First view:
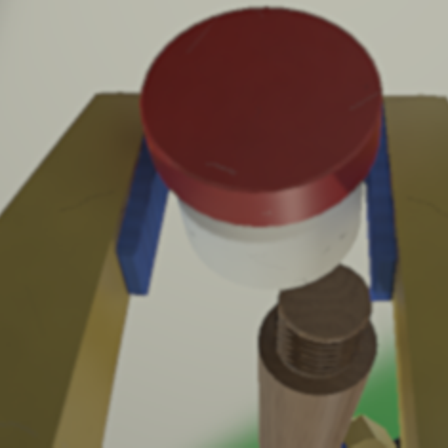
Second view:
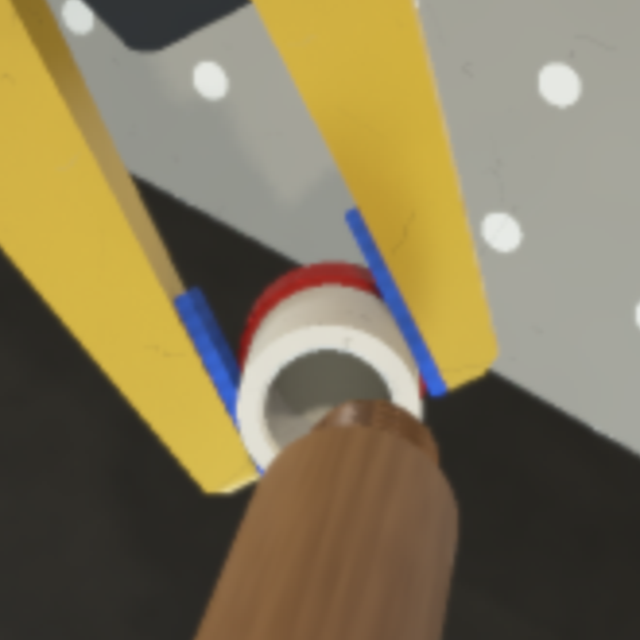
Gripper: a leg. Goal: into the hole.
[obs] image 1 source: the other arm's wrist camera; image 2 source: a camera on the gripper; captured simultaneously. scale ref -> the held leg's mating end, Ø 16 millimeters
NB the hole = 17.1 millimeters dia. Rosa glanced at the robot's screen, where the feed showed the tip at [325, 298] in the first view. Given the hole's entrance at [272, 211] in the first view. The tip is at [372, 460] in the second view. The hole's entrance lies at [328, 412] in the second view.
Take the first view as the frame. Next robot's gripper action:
Tilt the leg's tail end 5 deg right and 3 deg away from the camera, pivoting on its tip. Shift the leg 7 mm left and 1 mm away from the camera. Then guide it straight in.

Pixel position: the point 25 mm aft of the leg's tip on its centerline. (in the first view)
[315, 357]

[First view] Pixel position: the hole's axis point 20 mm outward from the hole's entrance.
[279, 275]

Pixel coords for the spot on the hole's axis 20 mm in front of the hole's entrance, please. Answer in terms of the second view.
[322, 471]

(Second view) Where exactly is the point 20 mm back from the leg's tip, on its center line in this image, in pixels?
[351, 531]

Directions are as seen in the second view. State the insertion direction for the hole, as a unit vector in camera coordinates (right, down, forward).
[0.03, -0.43, 0.90]

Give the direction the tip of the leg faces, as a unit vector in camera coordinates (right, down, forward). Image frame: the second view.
[0.13, -0.42, 0.90]

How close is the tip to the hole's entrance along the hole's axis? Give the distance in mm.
27 mm

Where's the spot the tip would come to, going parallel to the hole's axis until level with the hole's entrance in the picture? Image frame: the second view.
[374, 383]

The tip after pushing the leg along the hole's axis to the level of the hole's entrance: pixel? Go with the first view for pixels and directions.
[325, 217]

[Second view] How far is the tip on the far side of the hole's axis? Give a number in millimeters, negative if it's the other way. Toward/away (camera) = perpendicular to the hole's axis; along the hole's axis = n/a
-5
